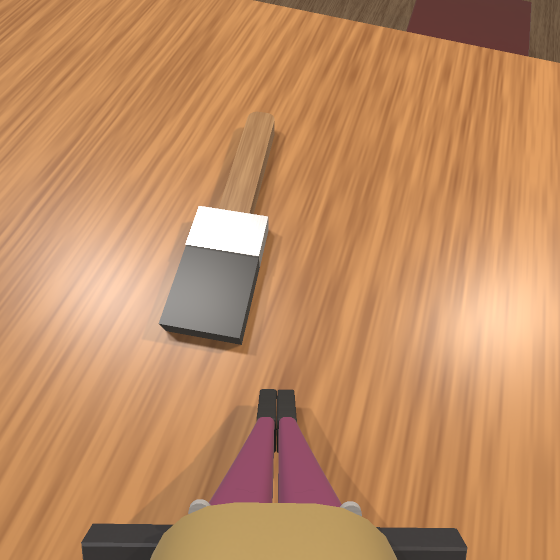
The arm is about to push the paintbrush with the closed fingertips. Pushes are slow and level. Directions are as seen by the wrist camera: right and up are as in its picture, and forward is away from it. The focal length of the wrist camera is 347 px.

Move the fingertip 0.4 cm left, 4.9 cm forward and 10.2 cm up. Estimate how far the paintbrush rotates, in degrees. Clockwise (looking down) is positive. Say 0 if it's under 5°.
0

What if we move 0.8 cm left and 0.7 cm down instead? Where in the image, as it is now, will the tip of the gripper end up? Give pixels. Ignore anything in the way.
[258, 420]
